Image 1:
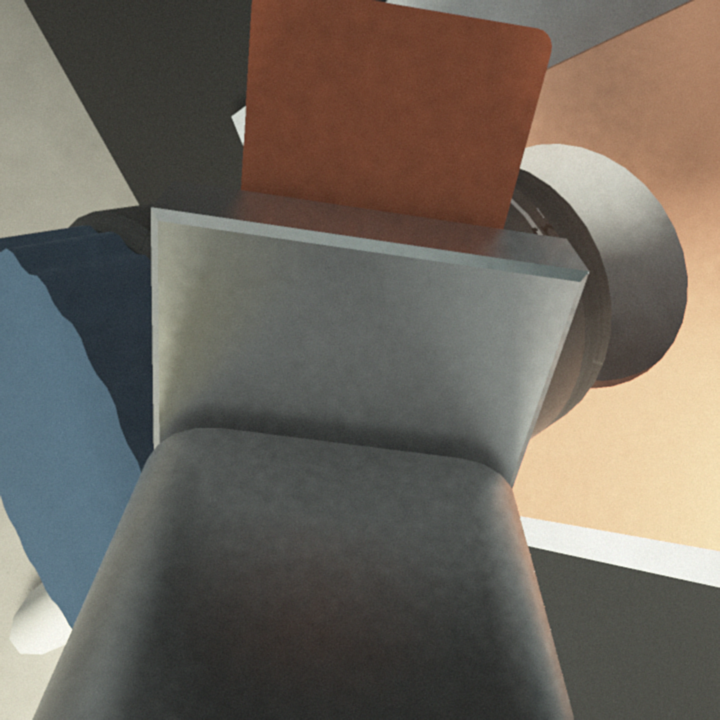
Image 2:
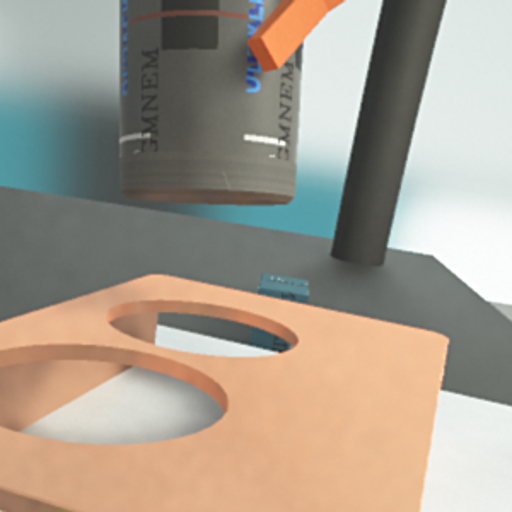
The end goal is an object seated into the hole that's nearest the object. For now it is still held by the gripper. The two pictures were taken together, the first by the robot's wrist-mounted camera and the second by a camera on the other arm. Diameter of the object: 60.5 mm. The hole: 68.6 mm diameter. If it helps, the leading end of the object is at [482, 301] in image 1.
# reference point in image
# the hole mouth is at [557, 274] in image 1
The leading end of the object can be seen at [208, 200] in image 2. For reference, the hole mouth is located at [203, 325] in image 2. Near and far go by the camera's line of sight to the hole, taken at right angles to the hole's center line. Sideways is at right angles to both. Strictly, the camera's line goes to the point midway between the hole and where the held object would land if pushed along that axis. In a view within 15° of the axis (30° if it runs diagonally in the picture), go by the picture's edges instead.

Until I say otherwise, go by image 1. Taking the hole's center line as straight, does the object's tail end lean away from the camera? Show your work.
If it were straight, the object would be seen about 44° from end-on
It's seen about 37° from end-on
Its tail end leans 44 - 37 = 7° toward the camera, so its leading end points away from the camera
Final answer: No
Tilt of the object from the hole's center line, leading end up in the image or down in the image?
Down
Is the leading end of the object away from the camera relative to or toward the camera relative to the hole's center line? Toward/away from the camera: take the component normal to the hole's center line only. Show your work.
Image 1: leading end at [482, 301], hole at [557, 274]
Image 2: leading end at [208, 200], hole at [203, 325]
Let g be the gap along the axis, d the offset away from image 1's camera, and s the offset downward in image 1
s ≈ -4.0 mm
In image 1 it looks 16.3 mm out along the axis: 0.62 g + 0.79 d + 0.01 s = 16.3
In image 2 it looks 42.9 mm out along the axis: 0.97 g - 0.26 d = 42.9
Solving: g = 41.1 mm, d = -11.6 mm
Final answer: Toward
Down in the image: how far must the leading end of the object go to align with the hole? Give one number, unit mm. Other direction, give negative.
4.0
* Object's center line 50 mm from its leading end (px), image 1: [315, 365]
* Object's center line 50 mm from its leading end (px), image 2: [211, 43]
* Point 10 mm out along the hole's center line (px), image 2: [206, 297]
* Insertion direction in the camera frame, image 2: [-0.14, 0.92, 0.36]
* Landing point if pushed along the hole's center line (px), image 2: [193, 315]
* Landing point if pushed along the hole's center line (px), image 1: [581, 241]
